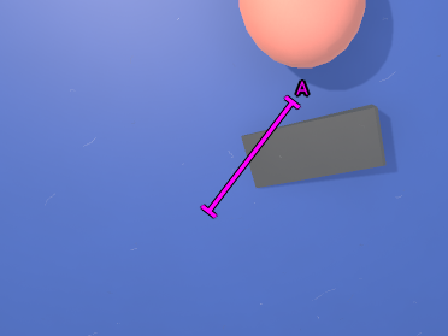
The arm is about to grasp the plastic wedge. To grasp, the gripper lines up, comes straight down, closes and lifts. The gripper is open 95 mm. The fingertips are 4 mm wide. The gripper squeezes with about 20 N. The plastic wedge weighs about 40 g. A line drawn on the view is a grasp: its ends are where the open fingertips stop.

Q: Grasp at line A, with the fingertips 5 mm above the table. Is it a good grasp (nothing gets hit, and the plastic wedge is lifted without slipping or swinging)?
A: No.
